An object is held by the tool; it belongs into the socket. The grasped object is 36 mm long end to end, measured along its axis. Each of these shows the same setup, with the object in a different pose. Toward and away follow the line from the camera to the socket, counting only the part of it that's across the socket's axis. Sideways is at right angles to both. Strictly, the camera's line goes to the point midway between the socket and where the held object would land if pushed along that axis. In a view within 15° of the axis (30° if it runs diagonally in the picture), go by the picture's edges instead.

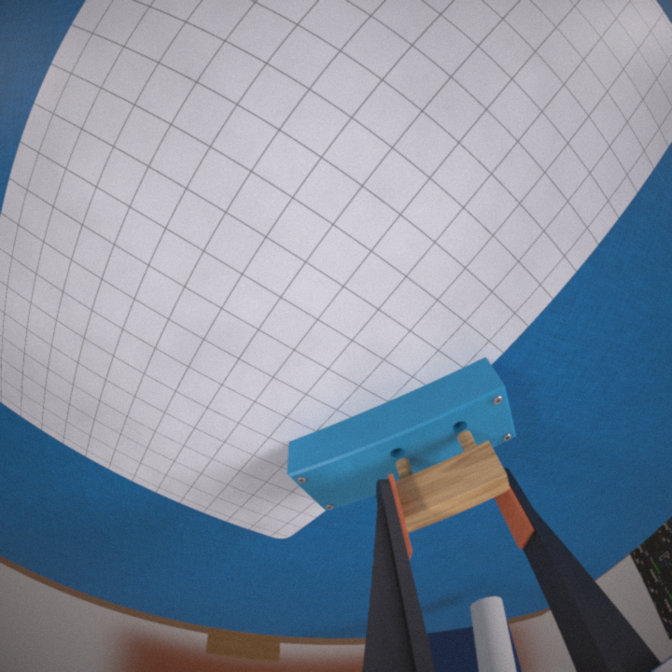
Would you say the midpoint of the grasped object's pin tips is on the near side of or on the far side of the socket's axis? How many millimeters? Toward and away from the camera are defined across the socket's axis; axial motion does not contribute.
Far side, 4 mm
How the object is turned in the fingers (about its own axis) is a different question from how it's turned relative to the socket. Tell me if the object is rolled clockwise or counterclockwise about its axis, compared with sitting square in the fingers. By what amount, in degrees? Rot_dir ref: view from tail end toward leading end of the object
Counterclockwise, 29 degrees
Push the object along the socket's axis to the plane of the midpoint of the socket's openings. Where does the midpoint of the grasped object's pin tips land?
(431, 445)

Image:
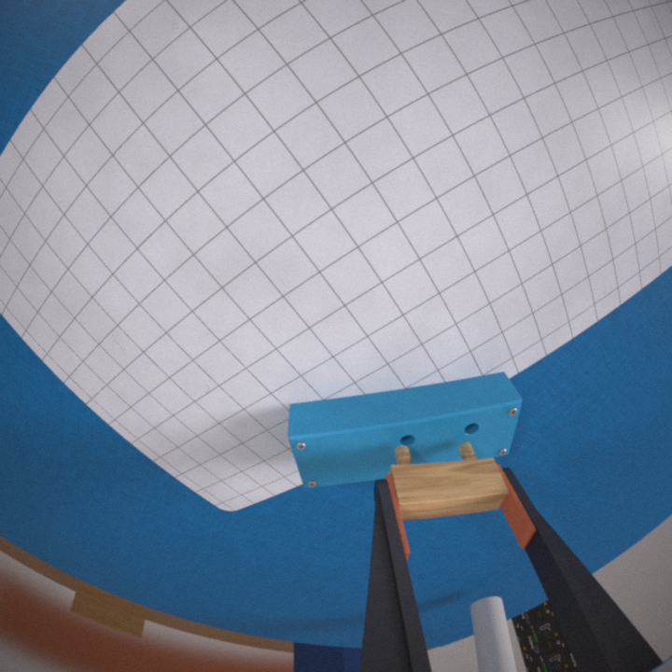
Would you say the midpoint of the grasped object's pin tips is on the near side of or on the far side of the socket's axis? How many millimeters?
Far side, 3 mm
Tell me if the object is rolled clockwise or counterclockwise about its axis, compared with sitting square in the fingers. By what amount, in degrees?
Clockwise, 1 degree
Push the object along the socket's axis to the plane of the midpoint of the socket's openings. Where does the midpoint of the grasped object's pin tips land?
(431, 442)

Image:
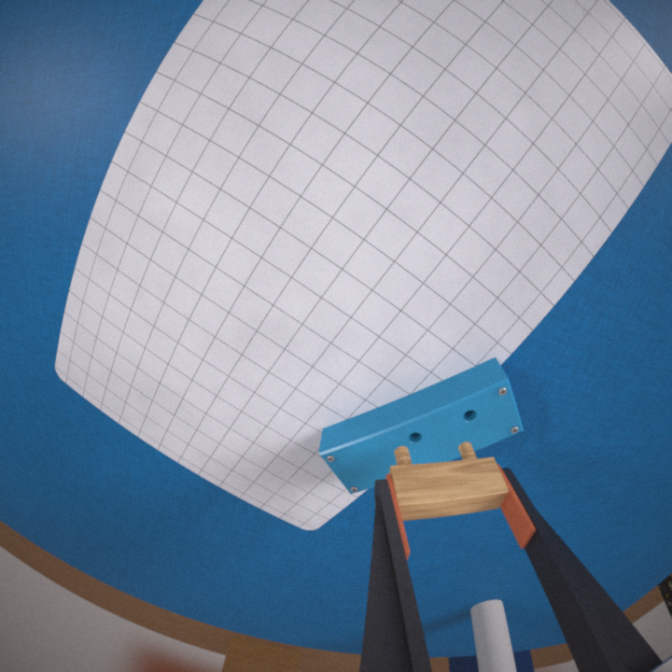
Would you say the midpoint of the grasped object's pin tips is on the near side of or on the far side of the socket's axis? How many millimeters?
Near side, 9 mm
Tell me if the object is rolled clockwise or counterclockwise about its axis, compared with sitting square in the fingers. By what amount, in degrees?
0 degrees
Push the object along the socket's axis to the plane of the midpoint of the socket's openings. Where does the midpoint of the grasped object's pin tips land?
(427, 418)

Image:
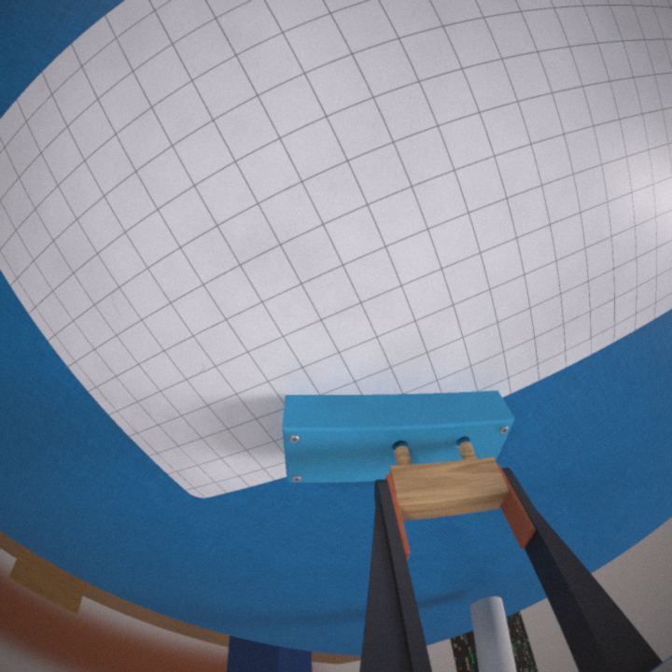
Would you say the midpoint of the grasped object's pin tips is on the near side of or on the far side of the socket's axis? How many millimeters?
0 mm
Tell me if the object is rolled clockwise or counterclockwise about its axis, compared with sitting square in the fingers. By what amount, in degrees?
0 degrees
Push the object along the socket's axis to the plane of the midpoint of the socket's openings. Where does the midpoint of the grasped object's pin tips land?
(432, 444)

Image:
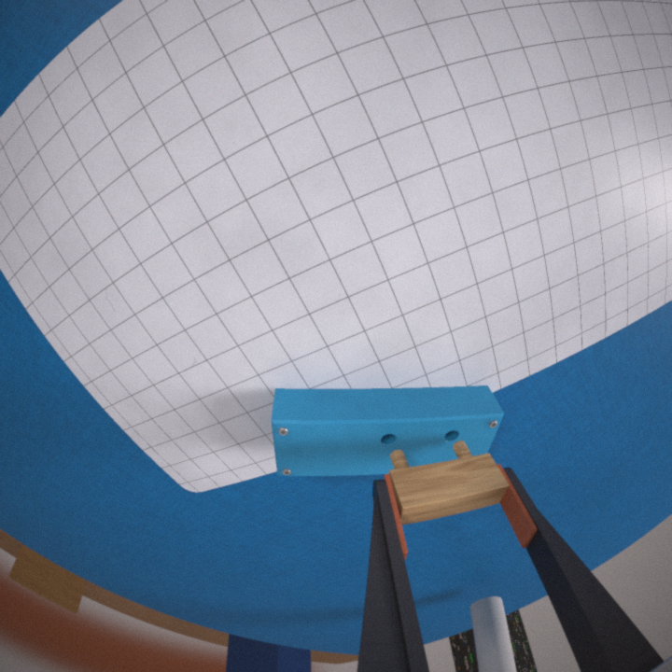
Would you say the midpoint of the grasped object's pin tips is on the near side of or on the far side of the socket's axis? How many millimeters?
Far side, 3 mm
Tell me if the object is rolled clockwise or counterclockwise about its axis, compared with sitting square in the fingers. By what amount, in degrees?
0 degrees
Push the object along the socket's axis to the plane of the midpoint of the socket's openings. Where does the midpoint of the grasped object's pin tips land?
(425, 440)

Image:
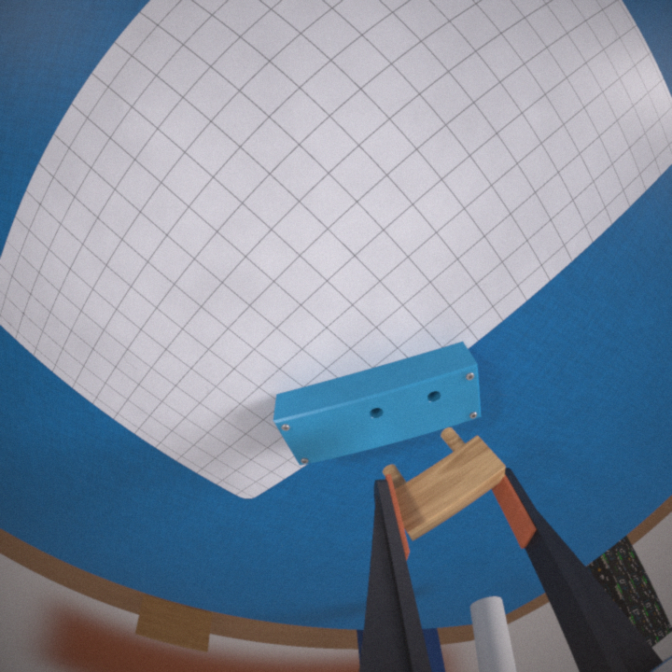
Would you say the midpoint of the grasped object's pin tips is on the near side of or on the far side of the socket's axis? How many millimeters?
0 mm
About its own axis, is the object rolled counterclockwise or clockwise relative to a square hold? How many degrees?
Counterclockwise, 23 degrees
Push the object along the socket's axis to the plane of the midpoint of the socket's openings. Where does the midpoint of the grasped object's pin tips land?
(404, 405)

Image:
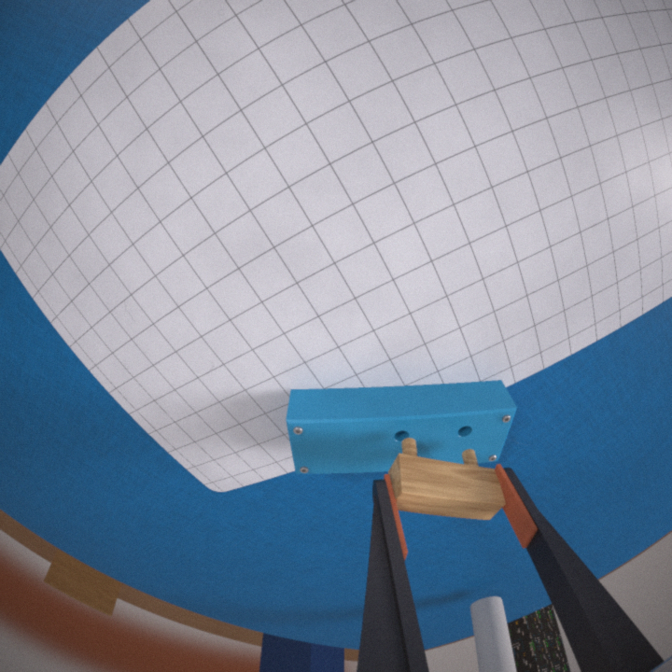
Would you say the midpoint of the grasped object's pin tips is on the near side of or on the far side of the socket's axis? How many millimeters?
Far side, 2 mm
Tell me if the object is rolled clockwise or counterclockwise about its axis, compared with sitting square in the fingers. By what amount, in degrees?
Clockwise, 12 degrees
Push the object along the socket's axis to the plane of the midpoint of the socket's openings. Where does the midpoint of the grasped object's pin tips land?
(436, 436)

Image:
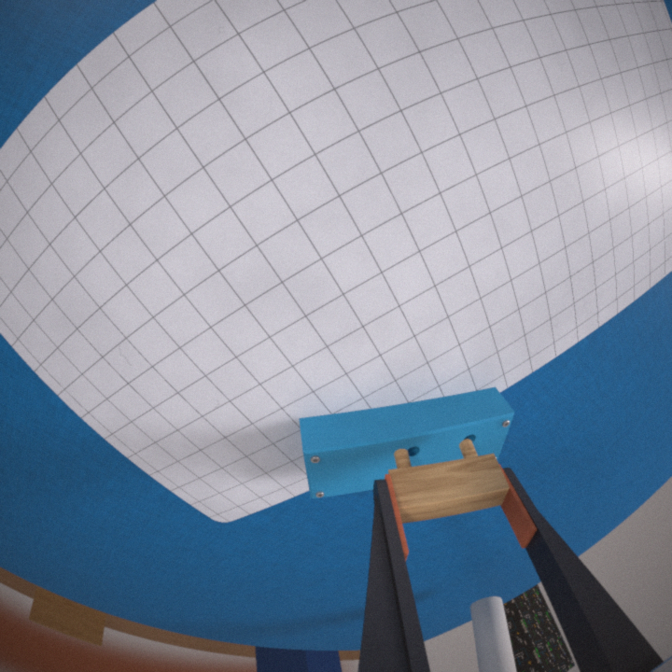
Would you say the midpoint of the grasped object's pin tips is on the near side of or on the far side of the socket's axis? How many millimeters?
Near side, 14 mm
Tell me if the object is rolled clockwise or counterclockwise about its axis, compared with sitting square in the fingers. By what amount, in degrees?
Counterclockwise, 6 degrees
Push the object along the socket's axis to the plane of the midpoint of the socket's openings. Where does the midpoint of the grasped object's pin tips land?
(427, 435)
